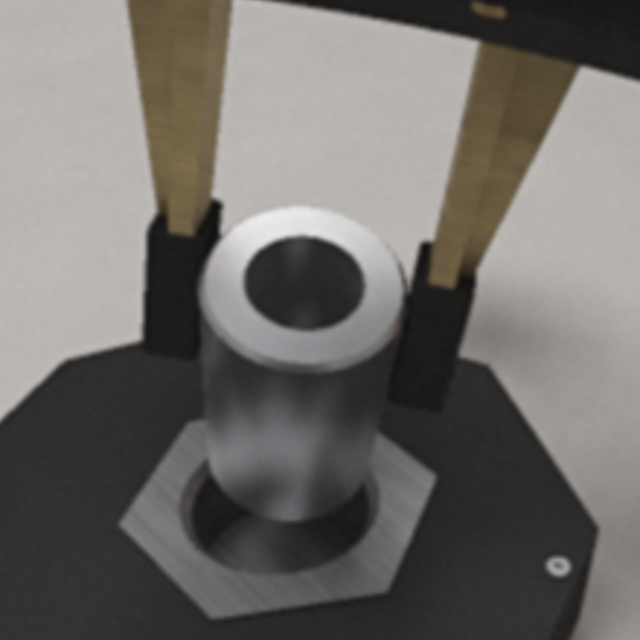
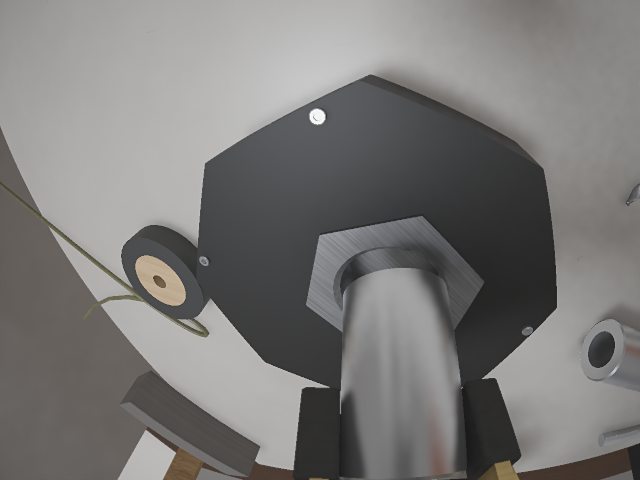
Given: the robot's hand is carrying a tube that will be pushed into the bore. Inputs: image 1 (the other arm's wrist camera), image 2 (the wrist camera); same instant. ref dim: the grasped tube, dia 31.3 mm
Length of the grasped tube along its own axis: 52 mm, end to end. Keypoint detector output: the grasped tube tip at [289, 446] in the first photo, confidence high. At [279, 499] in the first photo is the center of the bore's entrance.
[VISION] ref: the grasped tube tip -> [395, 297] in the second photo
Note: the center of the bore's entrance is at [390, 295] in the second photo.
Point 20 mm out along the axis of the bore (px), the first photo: [270, 420]
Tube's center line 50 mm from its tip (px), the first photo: [303, 287]
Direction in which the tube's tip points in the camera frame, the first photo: [-0.01, 0.37, 0.93]
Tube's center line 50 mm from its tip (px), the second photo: [402, 472]
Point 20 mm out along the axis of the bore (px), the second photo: [384, 342]
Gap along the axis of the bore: 7.8 mm
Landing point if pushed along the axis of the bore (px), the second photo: [396, 280]
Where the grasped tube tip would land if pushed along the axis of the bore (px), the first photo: [292, 476]
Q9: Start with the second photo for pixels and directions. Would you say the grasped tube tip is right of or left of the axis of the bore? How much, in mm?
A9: Right, 1.6 mm
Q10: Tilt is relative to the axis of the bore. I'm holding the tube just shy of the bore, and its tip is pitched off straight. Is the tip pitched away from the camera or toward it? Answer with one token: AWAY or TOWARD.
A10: TOWARD
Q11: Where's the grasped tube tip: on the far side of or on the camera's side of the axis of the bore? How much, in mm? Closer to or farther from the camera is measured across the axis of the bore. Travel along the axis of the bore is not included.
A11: Camera's side, 6.7 mm
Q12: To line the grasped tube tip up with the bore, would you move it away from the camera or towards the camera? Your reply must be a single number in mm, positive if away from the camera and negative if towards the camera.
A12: 6.7
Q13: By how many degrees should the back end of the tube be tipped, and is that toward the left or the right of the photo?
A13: 9°, toward the left.
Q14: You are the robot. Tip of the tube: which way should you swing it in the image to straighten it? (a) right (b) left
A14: a
